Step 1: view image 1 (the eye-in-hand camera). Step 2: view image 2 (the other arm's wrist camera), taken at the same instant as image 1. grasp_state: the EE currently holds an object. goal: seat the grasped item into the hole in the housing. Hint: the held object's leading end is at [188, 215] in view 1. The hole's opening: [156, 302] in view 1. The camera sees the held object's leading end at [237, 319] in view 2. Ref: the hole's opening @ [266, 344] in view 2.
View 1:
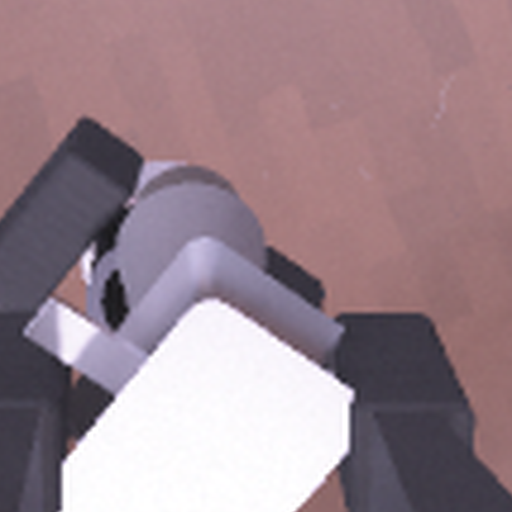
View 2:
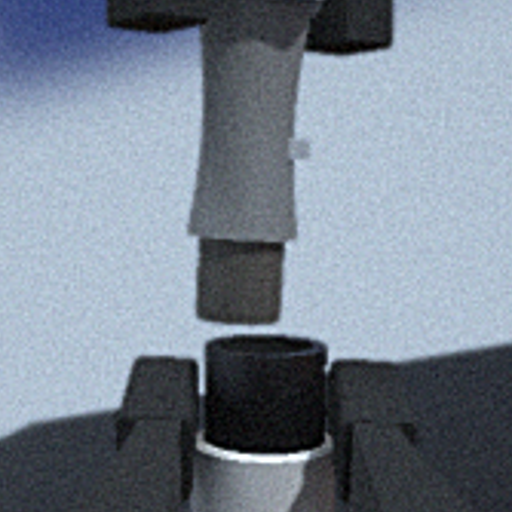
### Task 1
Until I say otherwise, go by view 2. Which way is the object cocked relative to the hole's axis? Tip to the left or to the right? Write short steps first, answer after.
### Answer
Tip at [237, 319]
30 mm back along its center line: [248, 115]
If it were straight, that would be at [241, 114]
The difference has a component of 7.6 px to the right
At about 6.9 px/mm, that's 7.6 / 6.9 = 1.1 mm
Its tail end leans asin(1.1 / 30) = 2° that way, so its tip points to the left
Answer: left

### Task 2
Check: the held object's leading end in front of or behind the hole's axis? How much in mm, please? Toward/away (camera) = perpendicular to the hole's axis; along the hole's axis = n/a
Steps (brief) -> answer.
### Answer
View 2: tip at [237, 319], hole at [266, 344]
View 1: tip at [188, 215], hole at [156, 302]
Let g be the gap along the axis, d the offset away from view 2's camera, and s the offset to the right in view 2
s ≈ -4.1 mm
In view 2 it looks 3.7 mm out along the axis: 0.98 g + 0.19 d = 3.7
In view 1 it looks -10.6 mm out along the axis: 0.39 g - 0.78 d + 0.49 s = -10.6
Solving: g = 1.5 mm, d = 11.8 mm
Answer: behind, 11.8 mm

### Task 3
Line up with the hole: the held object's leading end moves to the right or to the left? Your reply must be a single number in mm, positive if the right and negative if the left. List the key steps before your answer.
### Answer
Tip at [237, 319], hole at [266, 344]
Gap along the axis ≈ 1.5 mm
Pushed straight in, it lands at [237, 329]
Its miss has a component of 28.7 px to the left
Scale that way ≈ 6.95 px/mm
Offset = 28.7 / 6.95 = 4.1 mm
Answer: 4.1
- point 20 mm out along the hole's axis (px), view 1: [149, 372]
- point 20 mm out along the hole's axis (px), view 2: [268, 199]
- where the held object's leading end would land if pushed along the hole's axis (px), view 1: [188, 211]
